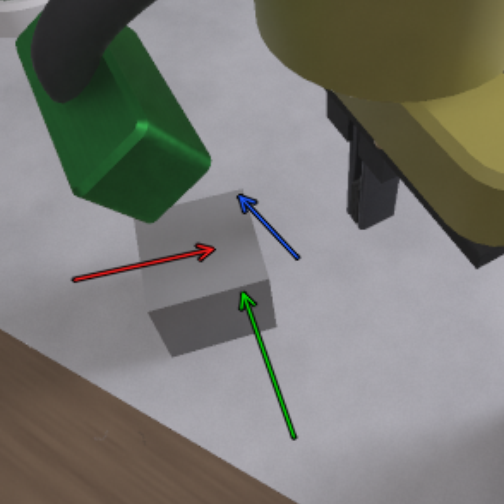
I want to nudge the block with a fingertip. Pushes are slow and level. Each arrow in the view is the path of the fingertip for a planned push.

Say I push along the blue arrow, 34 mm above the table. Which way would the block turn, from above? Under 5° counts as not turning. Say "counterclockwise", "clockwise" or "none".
counterclockwise
